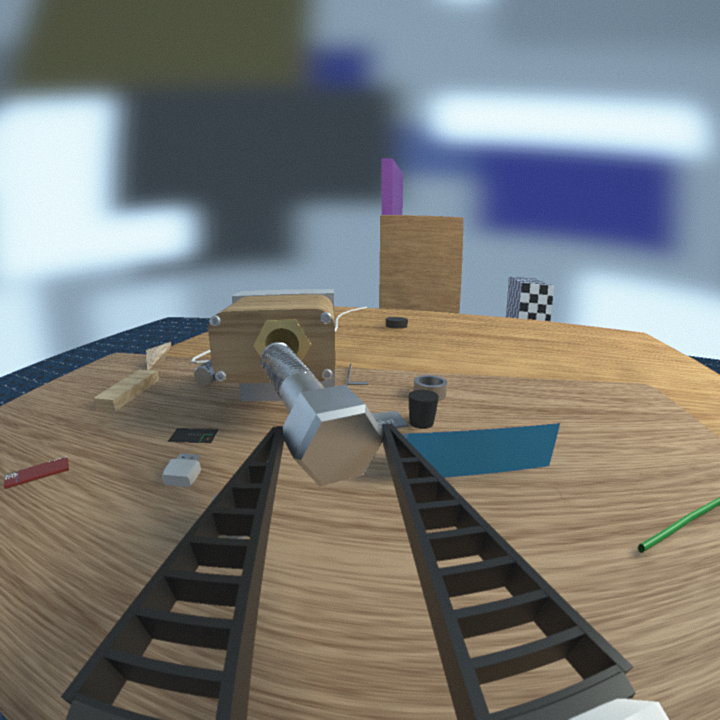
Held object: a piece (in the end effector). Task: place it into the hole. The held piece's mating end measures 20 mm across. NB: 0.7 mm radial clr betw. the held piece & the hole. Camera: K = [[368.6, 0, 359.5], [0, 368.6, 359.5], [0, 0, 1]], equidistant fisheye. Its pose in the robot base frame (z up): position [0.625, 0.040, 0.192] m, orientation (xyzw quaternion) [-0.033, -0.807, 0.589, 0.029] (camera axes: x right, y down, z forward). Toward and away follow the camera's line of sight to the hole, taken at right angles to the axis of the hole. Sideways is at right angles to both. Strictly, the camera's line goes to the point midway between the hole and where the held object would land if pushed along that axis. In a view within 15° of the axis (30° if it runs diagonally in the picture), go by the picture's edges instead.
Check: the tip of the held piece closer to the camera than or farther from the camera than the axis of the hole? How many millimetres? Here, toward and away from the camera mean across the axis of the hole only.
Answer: 4.6 mm farther
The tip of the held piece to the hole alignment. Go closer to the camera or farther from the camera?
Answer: closer
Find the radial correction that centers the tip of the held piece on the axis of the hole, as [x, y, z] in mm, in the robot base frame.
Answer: [-2.0, 0.0, 4.1]
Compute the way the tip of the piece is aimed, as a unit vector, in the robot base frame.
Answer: [0.35, -0.93, 0.06]
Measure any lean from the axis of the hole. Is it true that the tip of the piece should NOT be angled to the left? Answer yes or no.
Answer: yes
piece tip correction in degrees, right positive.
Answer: 20
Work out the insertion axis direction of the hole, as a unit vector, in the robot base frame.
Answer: [0.00, -1.00, 0.00]
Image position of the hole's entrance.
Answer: (281, 345)
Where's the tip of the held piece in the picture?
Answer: (276, 358)
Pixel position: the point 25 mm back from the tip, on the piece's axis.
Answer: (287, 373)
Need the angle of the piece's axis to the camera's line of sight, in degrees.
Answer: 23
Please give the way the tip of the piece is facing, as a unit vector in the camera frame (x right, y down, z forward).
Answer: [-0.43, -0.33, 0.84]
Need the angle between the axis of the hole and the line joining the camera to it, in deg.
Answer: 17
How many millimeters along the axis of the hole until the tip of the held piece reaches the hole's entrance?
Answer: 13.1 mm
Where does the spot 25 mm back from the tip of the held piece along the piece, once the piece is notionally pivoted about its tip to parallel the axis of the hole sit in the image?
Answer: (270, 372)
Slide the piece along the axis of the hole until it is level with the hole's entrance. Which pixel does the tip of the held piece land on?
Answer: (279, 351)
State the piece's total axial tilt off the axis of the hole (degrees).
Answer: 21
